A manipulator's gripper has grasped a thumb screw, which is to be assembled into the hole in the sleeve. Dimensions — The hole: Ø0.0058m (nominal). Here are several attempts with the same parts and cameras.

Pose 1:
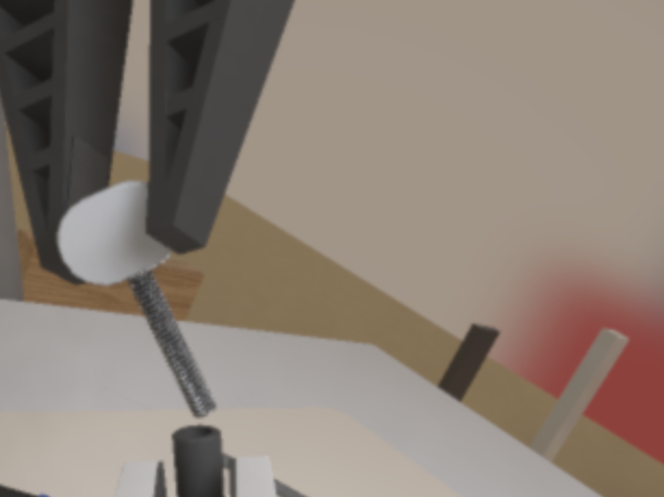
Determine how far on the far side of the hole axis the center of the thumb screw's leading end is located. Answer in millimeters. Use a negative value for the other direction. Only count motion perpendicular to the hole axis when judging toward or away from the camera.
3

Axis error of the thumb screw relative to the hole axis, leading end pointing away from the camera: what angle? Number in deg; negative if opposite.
5

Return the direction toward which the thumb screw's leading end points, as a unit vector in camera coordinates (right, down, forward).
[0.37, 0.82, 0.43]

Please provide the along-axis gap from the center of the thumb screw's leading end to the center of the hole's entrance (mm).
3 mm

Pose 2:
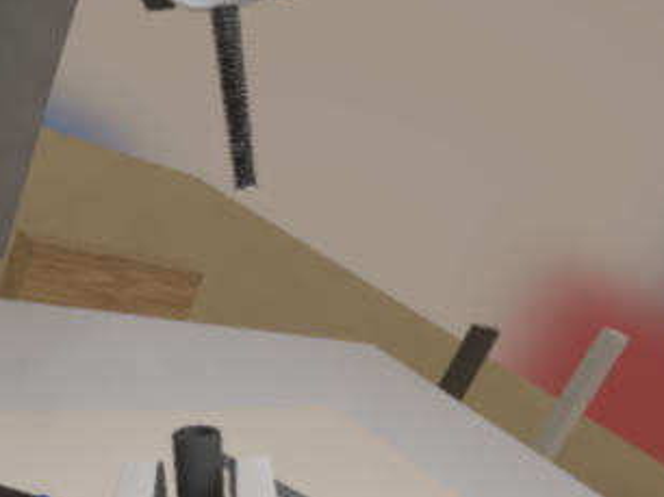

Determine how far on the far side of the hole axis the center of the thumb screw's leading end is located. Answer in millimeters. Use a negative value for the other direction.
4

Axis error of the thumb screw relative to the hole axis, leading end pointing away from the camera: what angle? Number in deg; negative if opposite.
-3

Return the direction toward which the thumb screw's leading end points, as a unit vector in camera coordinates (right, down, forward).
[0.12, 0.95, 0.30]

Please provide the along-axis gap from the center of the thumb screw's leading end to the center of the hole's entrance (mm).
41 mm

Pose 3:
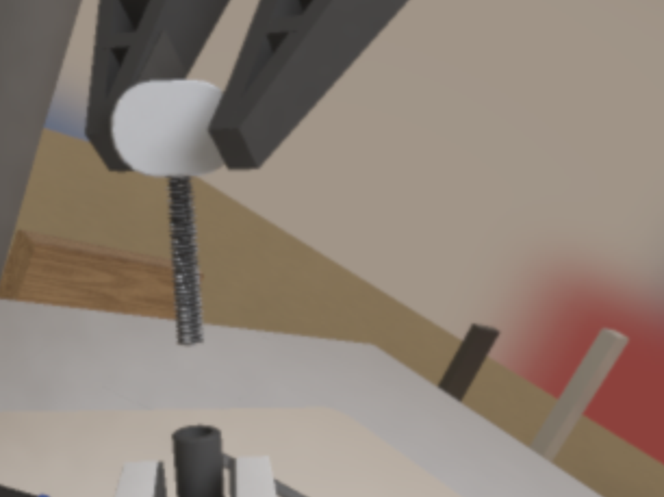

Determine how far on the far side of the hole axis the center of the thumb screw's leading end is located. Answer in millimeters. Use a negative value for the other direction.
0

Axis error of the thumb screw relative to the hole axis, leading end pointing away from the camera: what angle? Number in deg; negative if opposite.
0

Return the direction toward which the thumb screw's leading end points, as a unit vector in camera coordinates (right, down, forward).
[0.03, 0.94, 0.34]

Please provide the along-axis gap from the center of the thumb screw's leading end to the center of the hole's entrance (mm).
16 mm

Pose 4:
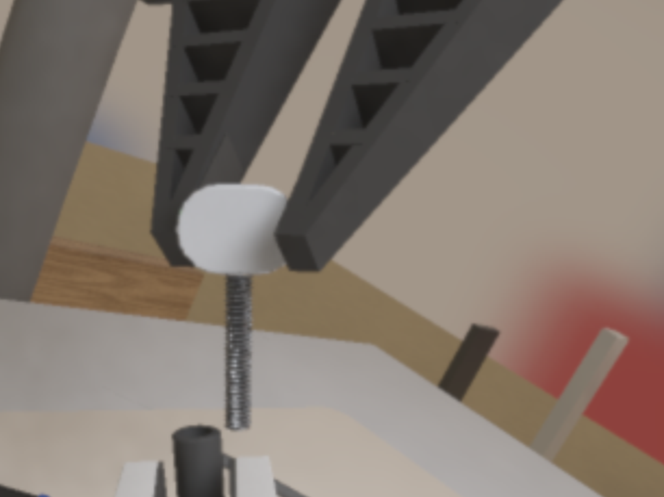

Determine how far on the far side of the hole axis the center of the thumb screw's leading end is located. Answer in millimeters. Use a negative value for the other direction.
0

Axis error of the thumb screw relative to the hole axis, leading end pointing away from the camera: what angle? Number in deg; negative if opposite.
2

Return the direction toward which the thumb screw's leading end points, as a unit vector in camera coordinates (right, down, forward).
[-0.02, 0.93, 0.37]

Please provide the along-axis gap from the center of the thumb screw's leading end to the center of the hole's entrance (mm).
0 mm

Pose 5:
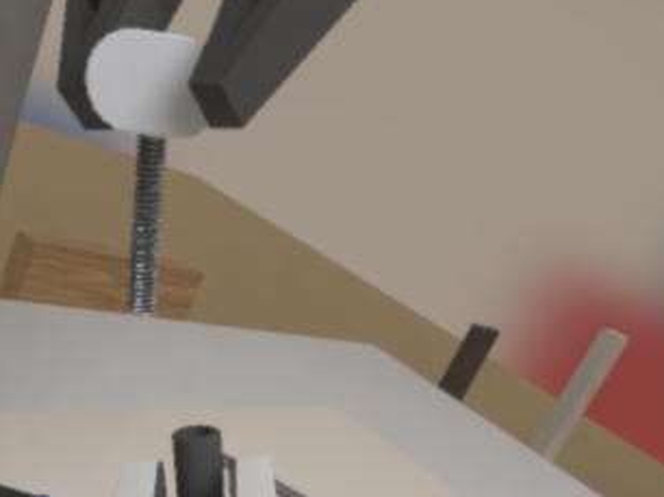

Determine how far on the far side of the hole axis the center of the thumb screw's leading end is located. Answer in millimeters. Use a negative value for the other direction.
-4

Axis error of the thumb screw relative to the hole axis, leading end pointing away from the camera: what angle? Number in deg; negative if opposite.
6

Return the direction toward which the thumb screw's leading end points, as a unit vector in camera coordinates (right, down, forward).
[-0.13, 0.90, 0.42]

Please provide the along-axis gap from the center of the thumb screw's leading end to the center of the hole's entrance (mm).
23 mm

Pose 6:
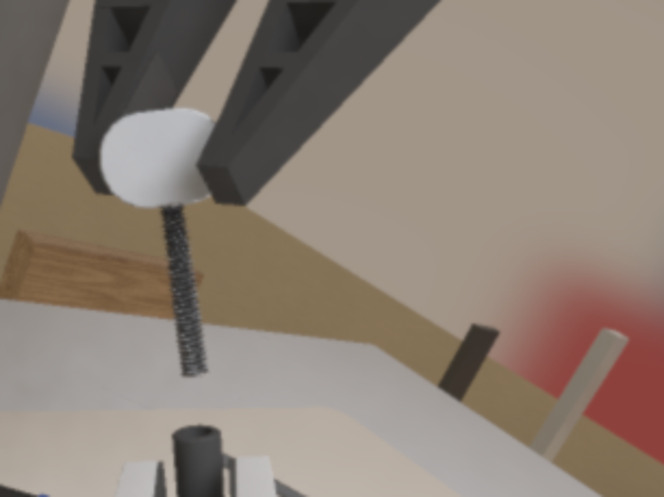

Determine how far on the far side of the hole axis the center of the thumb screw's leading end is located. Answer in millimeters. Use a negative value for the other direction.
-5

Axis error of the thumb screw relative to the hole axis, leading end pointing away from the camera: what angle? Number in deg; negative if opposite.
-4

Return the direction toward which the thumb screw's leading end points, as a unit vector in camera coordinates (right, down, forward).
[0.11, 0.95, 0.29]

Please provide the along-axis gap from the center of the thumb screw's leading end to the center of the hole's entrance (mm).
12 mm

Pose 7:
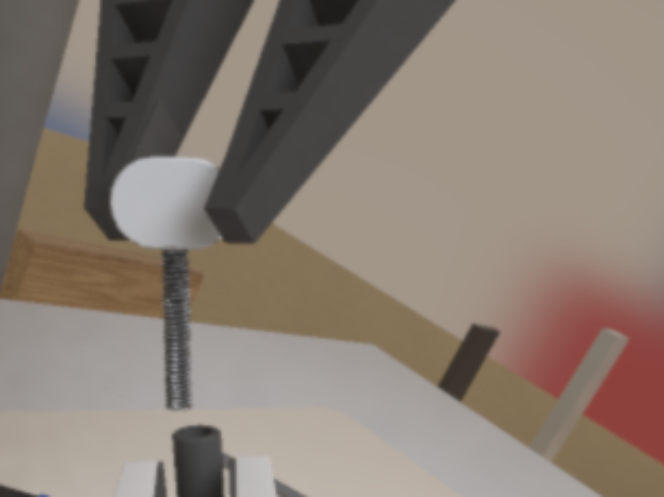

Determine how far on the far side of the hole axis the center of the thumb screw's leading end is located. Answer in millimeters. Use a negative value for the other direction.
0

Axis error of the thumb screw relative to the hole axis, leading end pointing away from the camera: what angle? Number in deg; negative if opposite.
1

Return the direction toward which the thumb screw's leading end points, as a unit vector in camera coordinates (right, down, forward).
[-0.02, 0.93, 0.35]

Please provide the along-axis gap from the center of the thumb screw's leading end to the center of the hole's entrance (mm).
5 mm

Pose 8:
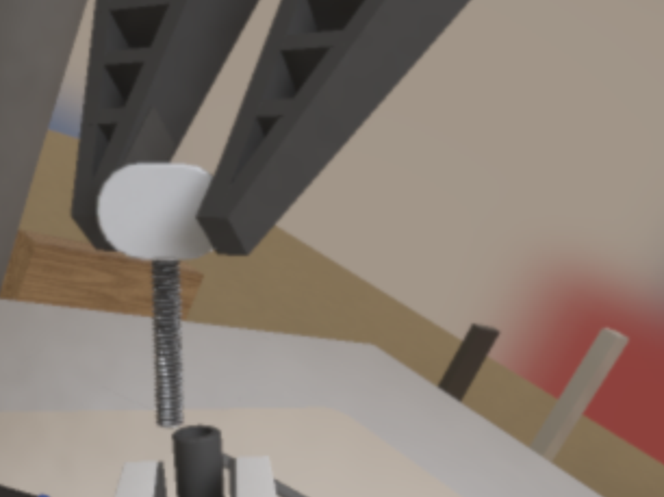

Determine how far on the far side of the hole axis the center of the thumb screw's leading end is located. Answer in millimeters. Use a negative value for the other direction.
-7

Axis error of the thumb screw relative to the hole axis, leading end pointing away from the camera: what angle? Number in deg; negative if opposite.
2

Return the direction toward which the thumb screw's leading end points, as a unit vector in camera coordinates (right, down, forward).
[-0.02, 0.93, 0.36]

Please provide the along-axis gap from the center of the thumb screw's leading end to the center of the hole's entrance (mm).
4 mm
